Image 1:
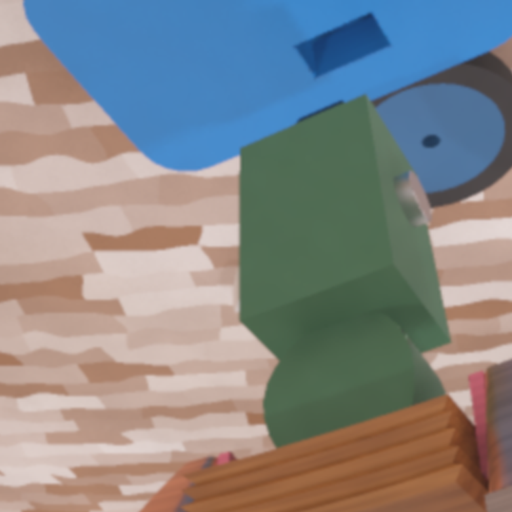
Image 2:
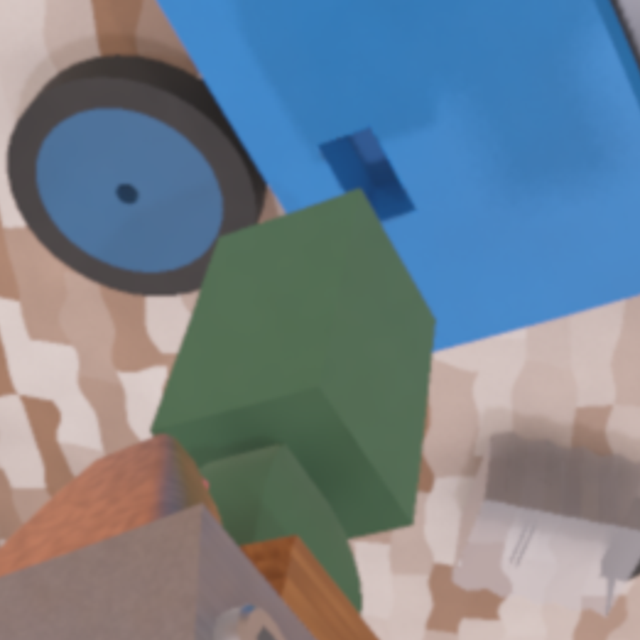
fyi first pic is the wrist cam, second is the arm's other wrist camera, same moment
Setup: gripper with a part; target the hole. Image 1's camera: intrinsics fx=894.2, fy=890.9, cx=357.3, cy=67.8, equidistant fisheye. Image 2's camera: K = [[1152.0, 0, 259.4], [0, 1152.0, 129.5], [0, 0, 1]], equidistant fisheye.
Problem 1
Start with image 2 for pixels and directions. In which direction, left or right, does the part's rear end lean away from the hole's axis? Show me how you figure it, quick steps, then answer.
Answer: Tip at (340, 226)
50 mm back along its center line: (275, 513)
If it were straight, that would be at (253, 512)
The difference has a component of 21.5 px right
At about 9.88 px/mm, that's 21.5 / 9.88 = 2.2 mm
Its rear end leans asin(2.2 / 50) = 3° that way, so its tip points left
Final answer: Right
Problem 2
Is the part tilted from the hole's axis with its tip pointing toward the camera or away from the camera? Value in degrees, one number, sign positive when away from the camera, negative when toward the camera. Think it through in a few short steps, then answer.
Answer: If it were straight, the part would be seen about 37° from end-on
It's seen about 37° from end-on
Its rear end leans 37 - 37 = 0°
Final answer: 0
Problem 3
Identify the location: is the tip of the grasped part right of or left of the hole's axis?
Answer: Left
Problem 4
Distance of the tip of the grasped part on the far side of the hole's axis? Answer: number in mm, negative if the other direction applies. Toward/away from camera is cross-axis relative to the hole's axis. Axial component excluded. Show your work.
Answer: Image 2: tip at (340, 226), hole at (366, 179)
Image 1: tip at (325, 117), hole at (343, 46)
Let g be the gap along the axis, d the offset away from image 2's camera, and s the offset to the right in image 2
s ≈ -1.8 mm
In image 2 it looks 7.0 mm out along the axis: 0.57 g + 0.82 d + 0.01 s = 7.0
In image 1 it looks -4.6 mm across the axis (right is positive): 0.94 d + 0.34 s = -4.6
Solving: g = 18.4 mm, d = -4.2 mm
Final answer: -4.2
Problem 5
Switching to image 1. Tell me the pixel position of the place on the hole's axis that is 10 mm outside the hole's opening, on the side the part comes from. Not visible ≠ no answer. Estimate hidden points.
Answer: (348, 81)
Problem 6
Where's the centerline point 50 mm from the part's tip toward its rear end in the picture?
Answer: (351, 360)
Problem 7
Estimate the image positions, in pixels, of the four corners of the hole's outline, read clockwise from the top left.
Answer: (294, 47), (371, 13), (391, 46), (316, 78)
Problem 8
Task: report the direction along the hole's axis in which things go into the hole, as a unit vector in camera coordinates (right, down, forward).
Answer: [-0.10, -0.63, 0.77]
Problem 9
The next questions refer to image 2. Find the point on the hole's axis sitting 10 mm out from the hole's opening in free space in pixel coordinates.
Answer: (356, 218)
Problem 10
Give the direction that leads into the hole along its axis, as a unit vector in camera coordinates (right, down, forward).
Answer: [0.23, -0.52, 0.83]
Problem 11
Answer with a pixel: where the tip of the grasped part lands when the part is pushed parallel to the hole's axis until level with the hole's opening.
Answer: (362, 153)
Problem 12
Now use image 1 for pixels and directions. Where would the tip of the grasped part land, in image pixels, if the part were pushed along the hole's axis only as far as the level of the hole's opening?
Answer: (318, 51)
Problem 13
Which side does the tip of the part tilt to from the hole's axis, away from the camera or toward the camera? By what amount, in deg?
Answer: Away, 3°
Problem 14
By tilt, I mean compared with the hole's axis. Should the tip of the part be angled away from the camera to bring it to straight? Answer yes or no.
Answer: no
